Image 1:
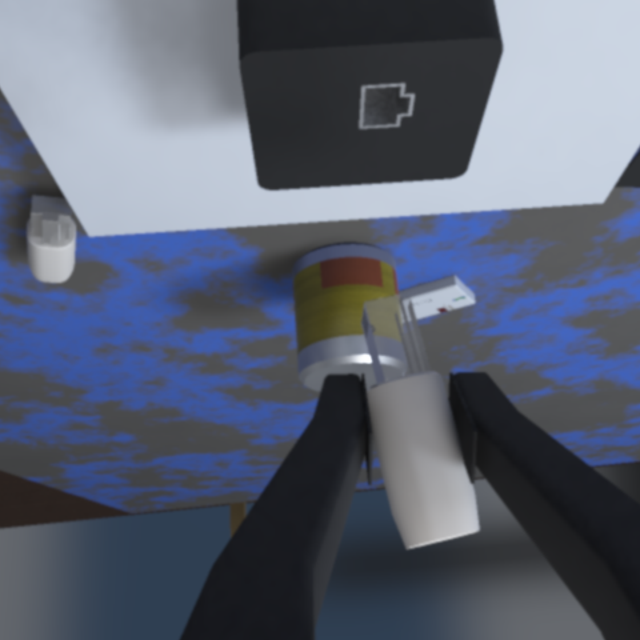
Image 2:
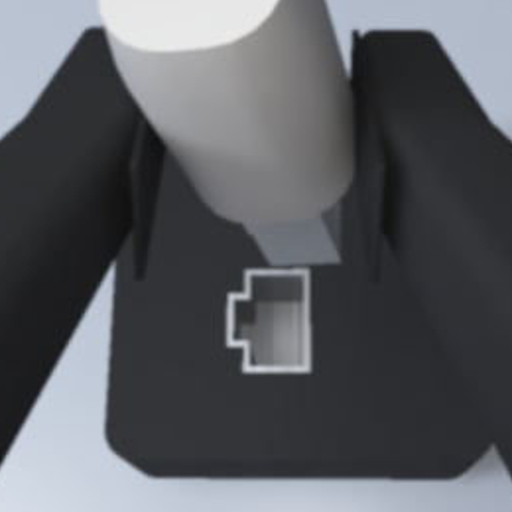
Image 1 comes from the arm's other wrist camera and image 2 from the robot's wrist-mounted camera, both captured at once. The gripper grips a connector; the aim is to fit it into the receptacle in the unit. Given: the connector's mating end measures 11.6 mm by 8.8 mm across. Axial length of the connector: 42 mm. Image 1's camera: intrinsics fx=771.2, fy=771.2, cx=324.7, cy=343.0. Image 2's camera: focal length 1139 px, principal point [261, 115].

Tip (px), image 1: [379, 308]
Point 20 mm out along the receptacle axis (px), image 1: [391, 191]
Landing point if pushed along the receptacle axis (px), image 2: [311, 313]
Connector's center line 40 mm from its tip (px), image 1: [438, 525]
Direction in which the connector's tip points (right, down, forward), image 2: [0.21, 0.44, 0.87]
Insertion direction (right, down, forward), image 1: [-0.07, -0.93, 0.35]
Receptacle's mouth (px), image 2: [276, 319]
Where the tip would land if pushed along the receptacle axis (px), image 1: [358, 110]
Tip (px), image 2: [306, 207]
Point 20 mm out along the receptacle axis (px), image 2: [270, 280]
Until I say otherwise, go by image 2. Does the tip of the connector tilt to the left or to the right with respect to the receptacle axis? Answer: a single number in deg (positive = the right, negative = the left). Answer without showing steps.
9
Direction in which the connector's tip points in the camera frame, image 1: [-0.23, -0.93, 0.29]
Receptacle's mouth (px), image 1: [381, 106]
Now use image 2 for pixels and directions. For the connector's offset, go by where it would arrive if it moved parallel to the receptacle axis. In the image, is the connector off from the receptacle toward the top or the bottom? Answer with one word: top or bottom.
top
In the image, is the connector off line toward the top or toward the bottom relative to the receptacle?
Toward the top
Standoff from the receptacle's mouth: 44 mm
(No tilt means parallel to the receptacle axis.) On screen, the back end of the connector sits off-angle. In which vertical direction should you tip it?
Down
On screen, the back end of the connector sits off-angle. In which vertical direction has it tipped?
Up
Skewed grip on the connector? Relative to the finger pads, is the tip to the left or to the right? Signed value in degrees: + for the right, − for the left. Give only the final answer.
12
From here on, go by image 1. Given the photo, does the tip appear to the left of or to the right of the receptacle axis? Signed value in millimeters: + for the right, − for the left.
-5
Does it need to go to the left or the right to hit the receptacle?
right
